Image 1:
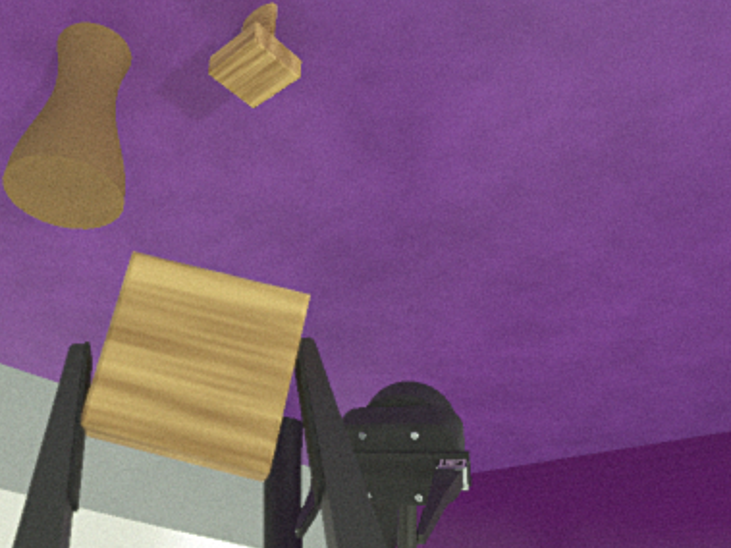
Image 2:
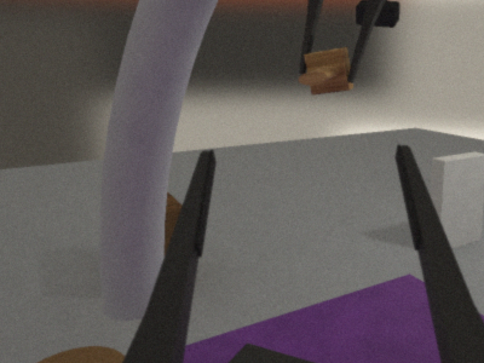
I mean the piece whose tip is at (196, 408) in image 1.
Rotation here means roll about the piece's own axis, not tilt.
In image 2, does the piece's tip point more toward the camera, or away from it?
Toward

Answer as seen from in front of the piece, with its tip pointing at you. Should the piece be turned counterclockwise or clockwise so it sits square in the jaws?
Clockwise

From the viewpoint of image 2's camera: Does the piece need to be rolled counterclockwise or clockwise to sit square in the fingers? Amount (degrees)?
Clockwise, 16 degrees

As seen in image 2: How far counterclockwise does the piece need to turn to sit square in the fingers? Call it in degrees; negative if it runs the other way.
-16

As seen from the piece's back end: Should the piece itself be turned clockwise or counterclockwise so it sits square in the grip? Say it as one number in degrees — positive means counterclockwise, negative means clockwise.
+16
